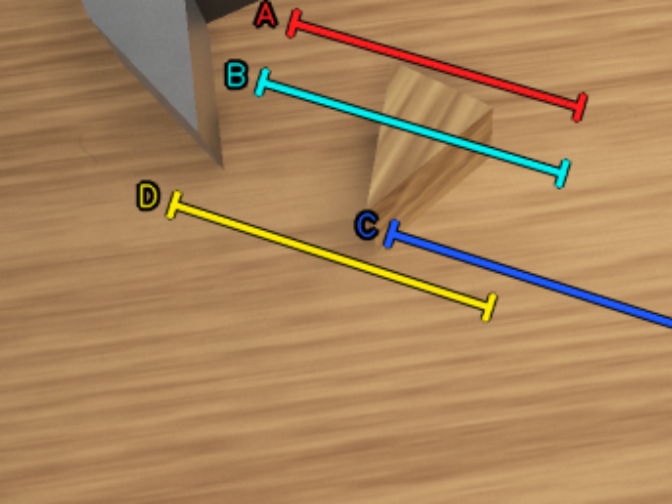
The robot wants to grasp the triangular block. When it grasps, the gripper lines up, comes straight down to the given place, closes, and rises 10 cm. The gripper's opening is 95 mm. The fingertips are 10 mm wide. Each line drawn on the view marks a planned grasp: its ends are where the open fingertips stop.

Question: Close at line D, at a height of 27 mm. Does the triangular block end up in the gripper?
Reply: No.
